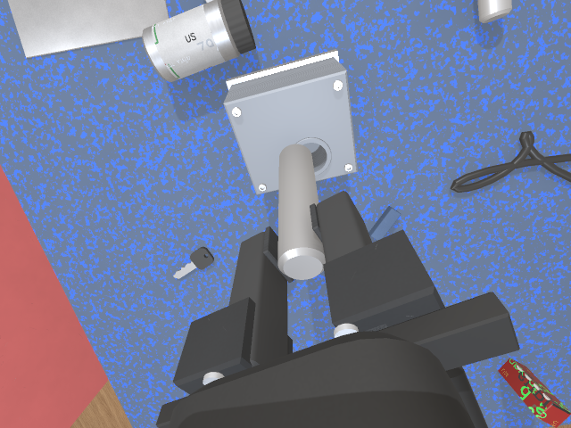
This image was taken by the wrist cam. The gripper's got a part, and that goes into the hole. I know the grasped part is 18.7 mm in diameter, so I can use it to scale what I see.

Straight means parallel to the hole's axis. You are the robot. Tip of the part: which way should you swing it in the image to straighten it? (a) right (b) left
b
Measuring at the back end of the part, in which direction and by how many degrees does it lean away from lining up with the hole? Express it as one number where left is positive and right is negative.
+3°
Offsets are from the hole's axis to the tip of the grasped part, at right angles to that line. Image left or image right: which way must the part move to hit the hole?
Image right
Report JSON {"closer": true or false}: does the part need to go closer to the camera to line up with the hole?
{"closer": false}
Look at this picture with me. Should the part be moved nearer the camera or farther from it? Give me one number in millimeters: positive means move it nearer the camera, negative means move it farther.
-4 mm
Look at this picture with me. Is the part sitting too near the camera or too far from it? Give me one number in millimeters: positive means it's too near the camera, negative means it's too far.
+4 mm
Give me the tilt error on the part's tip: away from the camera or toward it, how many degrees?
Toward the camera, 5°
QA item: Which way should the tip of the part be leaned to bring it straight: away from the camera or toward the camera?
The tip should be leaned 5° away from the camera.
